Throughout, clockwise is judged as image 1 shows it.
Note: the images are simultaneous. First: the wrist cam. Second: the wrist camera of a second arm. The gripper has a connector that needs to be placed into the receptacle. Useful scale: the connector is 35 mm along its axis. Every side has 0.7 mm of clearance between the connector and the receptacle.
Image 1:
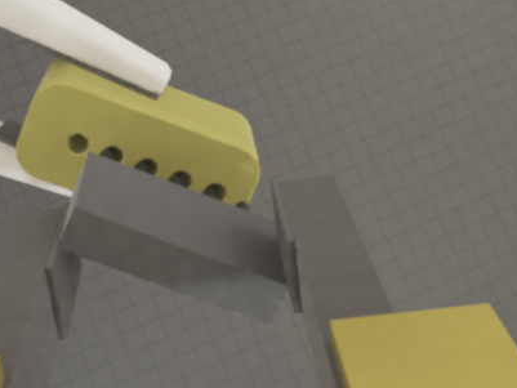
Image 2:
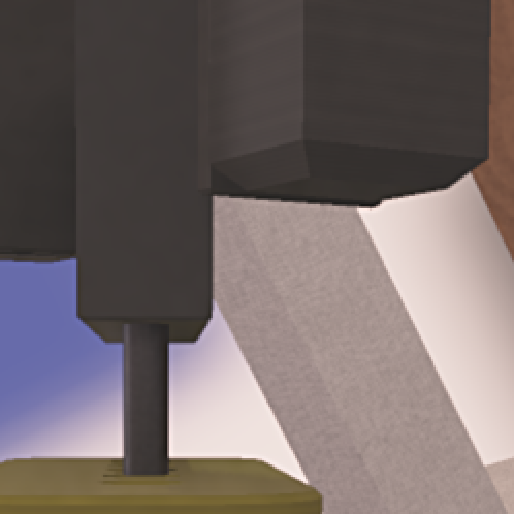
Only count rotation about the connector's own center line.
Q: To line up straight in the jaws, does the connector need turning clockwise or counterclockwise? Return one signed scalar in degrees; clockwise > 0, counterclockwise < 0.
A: -30

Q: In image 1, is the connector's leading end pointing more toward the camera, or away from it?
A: Away

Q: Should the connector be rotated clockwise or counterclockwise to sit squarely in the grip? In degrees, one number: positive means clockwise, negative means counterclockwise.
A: -30
